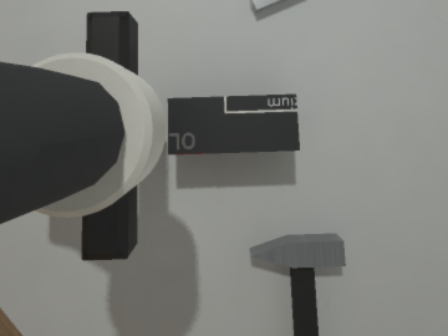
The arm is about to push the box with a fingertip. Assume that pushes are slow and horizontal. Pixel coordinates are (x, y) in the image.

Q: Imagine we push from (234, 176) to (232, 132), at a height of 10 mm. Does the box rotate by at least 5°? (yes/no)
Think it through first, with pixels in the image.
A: In the image, it goes mostly up.
The center of mass is at (231, 123).
The push's line passes through the center of mass.
Pushing up, through the center of mass, slides it with almost no turn.
Answer: no
